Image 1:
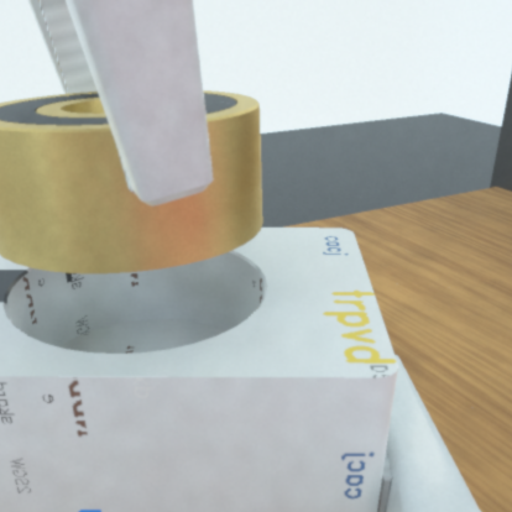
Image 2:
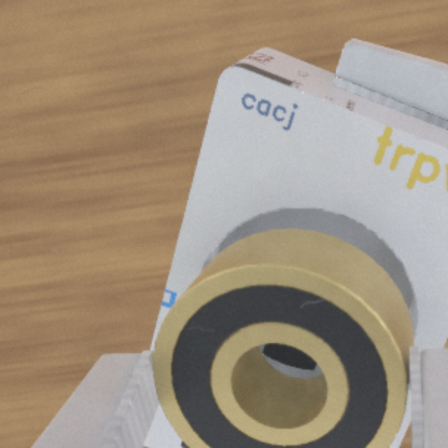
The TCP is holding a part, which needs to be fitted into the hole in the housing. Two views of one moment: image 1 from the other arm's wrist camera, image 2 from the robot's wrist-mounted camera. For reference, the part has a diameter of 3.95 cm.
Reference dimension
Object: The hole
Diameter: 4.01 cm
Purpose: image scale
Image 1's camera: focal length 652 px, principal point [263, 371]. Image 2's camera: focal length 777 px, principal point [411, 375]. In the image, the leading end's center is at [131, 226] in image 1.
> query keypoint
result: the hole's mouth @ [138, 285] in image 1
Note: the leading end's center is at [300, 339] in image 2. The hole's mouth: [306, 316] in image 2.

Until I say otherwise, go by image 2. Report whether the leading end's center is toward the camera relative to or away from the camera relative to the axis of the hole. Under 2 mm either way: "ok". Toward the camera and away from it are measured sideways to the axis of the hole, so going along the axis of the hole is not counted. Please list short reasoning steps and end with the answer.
Image 2: leading end at [300, 339], hole at [306, 316]
Image 1: leading end at [131, 226], hole at [138, 285]
Let g be the gap along the axis, d the offset away from image 2's camera, and s the offset to the right in image 2
s ≈ -0.1 mm
In image 2 it looks 4.2 mm out along the axis: 0.41 g + 0.91 d = 4.2
In image 1 it looks 8.9 mm out along the axis: 0.9 g + 0.05 d - 0.43 s = 8.9
Solving: g = 9.8 mm, d = 0.2 mm
=> ok
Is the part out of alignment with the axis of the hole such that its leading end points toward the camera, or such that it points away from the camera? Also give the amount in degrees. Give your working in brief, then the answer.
If it were straight, the part would be seen about 26° from end-on
It's seen about 28° from end-on
Its tail end leans 28 - 26 = 2° away from the camera, so its leading end points toward the camera
=> Toward, 2°
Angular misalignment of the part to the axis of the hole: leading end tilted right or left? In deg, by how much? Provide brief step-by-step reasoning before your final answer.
Leading end at [300, 339]
10 mm back along its center line: [288, 366]
If it were straight, that would be at [293, 366]
The difference has a component of 4.6 px left
At about 6.27 px/mm, that's 4.6 / 6.27 = 0.7 mm
Its tail end leans asin(0.7 / 10) = 4° that way, so its leading end points right
=> Right, 4°
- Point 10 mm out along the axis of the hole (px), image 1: [132, 225]
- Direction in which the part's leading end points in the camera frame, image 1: [0.02, 0.87, 0.49]
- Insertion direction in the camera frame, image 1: [-0.01, 0.83, 0.55]
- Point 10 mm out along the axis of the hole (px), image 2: [300, 339]
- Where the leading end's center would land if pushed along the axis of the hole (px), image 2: [306, 317]
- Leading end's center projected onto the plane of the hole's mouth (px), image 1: [137, 285]
